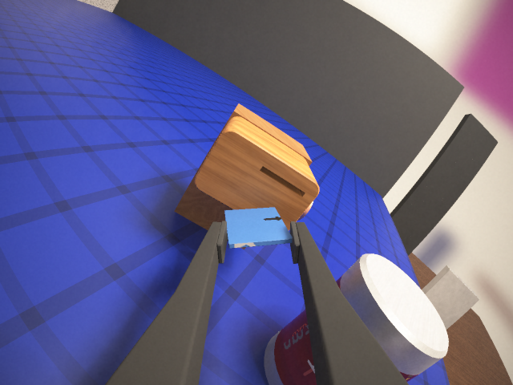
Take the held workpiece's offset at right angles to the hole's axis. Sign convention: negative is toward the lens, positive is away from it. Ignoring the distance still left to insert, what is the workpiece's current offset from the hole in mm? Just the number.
12
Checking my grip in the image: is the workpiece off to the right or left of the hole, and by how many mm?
Left, 16 mm
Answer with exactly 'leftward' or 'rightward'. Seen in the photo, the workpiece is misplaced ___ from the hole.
leftward
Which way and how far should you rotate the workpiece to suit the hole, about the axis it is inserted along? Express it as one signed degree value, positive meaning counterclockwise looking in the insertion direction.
-33°
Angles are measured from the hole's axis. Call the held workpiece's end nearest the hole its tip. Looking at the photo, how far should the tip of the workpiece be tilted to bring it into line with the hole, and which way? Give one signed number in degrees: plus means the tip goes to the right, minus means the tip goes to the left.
10°
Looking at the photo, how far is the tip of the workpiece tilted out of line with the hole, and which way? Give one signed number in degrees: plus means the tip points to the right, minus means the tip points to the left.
-10°
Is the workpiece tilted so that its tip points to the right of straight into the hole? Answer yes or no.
no
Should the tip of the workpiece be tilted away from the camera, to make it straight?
No
